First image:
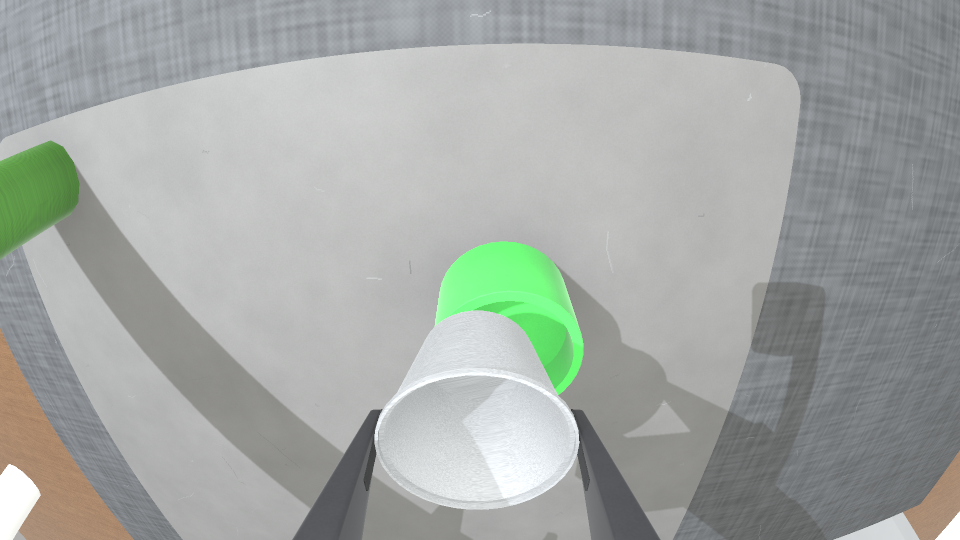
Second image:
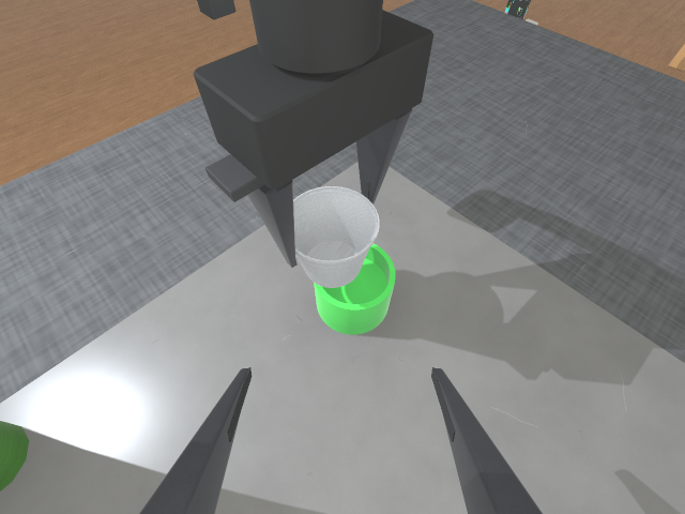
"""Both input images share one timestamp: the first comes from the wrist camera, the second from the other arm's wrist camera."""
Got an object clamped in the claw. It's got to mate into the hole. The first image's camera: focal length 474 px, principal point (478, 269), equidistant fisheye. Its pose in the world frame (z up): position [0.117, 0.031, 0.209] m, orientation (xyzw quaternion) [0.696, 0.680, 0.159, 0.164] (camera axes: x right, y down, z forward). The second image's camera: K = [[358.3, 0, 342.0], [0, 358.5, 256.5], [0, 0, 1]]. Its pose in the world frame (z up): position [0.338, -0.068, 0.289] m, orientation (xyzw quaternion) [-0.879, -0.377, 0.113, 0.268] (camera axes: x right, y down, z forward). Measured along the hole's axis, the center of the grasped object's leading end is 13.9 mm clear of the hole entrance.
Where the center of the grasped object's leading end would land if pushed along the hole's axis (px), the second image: (332, 272)
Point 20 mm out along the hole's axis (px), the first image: (510, 388)
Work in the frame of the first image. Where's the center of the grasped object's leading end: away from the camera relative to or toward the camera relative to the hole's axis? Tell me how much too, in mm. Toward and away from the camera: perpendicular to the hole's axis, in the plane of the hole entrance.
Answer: 11.3 mm toward
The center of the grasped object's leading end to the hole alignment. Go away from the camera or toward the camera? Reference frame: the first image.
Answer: Away
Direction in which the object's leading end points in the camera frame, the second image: [0.01, 0.56, 0.83]
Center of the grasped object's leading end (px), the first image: (477, 357)
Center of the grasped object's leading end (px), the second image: (332, 263)
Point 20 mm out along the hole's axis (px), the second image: (355, 257)
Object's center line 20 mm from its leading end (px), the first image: (477, 391)
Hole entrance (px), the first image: (507, 358)
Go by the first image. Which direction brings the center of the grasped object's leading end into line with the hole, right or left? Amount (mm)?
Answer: 12.3 mm right
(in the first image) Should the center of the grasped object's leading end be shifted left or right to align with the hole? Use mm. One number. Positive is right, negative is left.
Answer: 12.3
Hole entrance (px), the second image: (354, 271)
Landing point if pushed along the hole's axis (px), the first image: (477, 337)
